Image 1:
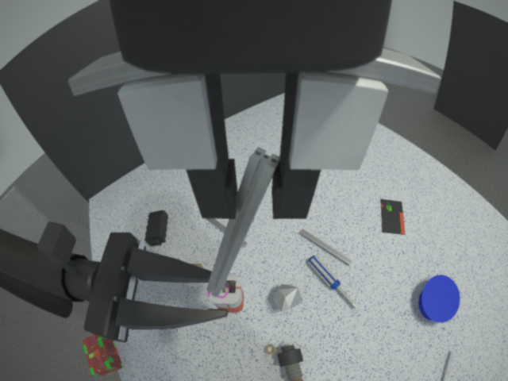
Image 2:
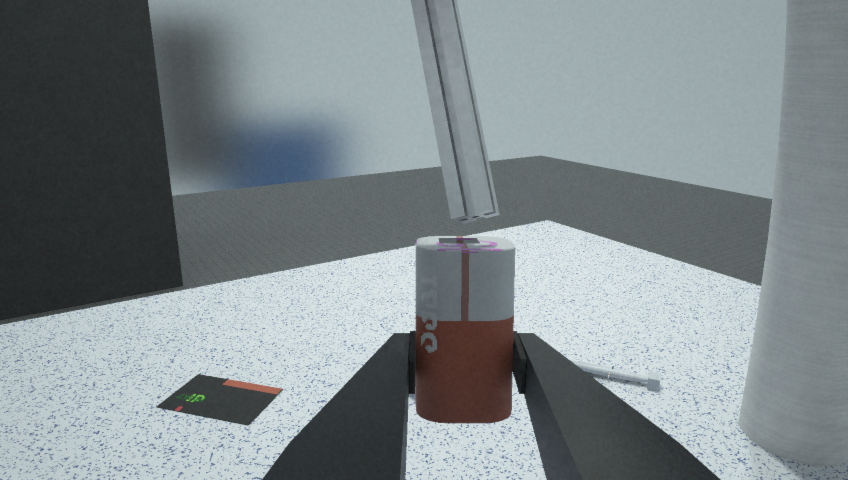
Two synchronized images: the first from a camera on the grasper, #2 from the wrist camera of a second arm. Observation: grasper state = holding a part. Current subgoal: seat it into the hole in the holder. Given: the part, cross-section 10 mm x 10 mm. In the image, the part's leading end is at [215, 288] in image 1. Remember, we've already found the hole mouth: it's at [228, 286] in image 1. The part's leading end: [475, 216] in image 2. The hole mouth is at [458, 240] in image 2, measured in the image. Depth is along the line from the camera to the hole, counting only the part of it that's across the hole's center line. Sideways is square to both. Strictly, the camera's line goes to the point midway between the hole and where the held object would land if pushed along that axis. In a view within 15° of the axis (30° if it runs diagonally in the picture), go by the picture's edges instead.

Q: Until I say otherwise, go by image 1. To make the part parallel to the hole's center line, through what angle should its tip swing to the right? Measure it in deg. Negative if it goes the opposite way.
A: 20
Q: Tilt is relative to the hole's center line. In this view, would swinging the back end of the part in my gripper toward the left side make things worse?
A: No
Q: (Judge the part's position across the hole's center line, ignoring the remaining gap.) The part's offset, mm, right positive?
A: -9.9 mm
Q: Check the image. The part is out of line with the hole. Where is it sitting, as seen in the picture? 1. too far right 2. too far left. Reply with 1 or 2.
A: 2
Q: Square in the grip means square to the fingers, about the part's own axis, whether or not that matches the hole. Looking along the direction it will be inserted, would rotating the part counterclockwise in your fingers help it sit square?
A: Yes
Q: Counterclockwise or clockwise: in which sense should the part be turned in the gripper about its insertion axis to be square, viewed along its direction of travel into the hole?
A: Counterclockwise
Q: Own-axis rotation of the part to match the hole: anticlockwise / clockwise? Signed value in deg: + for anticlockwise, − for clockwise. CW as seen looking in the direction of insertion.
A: 20
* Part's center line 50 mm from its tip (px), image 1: [228, 252]
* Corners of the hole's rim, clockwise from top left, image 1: [222, 279], [236, 280], [235, 293], [221, 292]
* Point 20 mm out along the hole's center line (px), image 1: [225, 278]
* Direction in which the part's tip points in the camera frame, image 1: [-0.29, 0.74, 0.61]
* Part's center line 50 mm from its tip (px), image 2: [441, 35]
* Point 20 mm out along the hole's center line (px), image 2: [459, 165]
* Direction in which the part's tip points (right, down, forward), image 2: [0.17, 0.97, -0.16]
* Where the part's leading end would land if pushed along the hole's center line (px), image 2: [475, 245]
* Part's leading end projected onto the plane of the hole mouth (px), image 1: [216, 290]
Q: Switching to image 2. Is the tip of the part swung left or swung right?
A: It's swung right.
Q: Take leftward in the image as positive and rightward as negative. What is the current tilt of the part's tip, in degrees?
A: -11°
